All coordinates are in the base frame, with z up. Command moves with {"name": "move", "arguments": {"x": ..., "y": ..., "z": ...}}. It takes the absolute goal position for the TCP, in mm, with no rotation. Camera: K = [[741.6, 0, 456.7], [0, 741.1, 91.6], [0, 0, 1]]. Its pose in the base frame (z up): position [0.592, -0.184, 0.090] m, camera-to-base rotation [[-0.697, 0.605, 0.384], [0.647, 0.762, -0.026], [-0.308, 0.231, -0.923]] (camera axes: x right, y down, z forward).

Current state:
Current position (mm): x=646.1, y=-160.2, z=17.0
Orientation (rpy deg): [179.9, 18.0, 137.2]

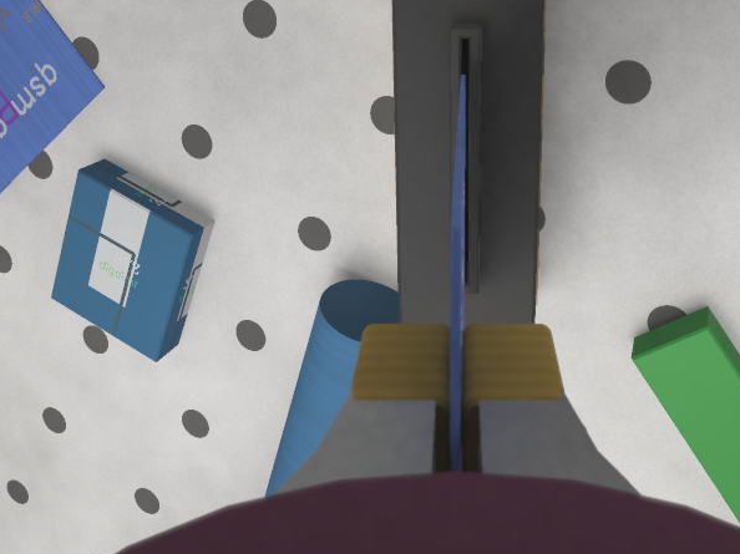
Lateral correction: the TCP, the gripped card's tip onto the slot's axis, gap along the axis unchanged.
{"name": "move", "arguments": {"x": 641.8, "y": -164.6, "z": 17.0}}
